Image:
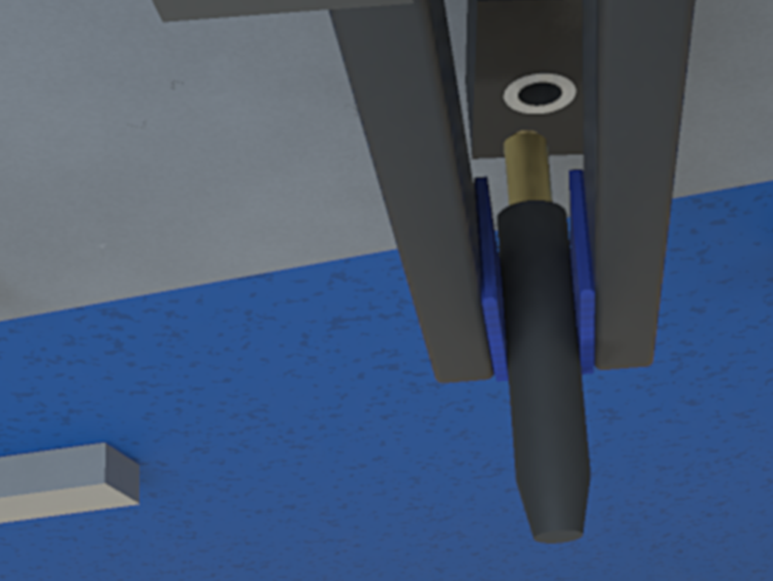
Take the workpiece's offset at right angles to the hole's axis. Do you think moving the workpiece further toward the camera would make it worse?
Yes
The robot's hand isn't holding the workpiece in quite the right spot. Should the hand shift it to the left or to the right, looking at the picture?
It should shift it to the right.
